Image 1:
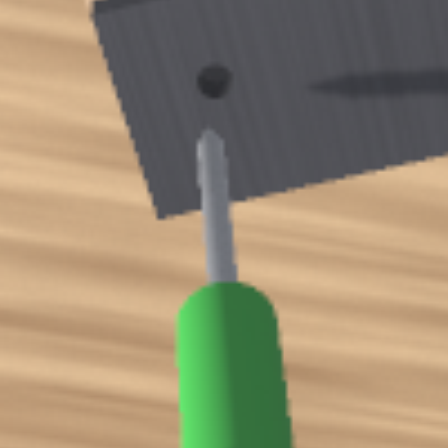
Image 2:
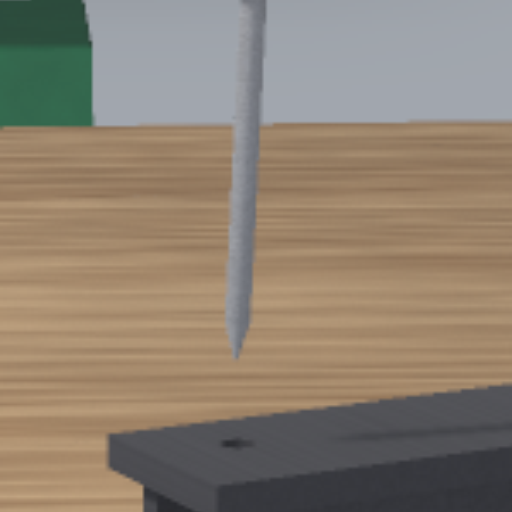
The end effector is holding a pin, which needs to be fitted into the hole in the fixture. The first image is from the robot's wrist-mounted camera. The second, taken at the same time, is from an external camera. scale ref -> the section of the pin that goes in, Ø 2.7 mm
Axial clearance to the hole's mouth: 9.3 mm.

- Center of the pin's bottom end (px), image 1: (209,130)
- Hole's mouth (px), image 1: (215,81)
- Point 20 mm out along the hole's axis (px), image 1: (212,178)
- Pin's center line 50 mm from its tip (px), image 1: (232,389)
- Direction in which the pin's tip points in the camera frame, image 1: [-0.06, -0.62, 0.78]
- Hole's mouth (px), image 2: (237,443)
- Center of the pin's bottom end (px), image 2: (235,359)
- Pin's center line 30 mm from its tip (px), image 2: (249,71)
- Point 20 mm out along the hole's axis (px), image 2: (240,258)
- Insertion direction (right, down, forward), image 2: [0.01, 0.94, 0.33]
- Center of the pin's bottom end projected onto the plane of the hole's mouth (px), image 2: (234,445)
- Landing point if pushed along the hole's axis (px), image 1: (210,86)
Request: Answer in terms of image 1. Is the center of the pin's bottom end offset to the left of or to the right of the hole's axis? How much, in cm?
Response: Left, 0.05 cm
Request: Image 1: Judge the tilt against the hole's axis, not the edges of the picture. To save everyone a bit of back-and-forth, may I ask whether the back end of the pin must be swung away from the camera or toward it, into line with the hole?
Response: Away
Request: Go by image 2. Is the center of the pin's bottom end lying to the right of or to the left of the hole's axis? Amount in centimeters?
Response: Left, 0.03 cm
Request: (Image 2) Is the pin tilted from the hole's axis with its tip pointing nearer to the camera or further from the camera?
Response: Nearer
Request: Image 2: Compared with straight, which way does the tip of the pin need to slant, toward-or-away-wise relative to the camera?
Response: Away from the camera
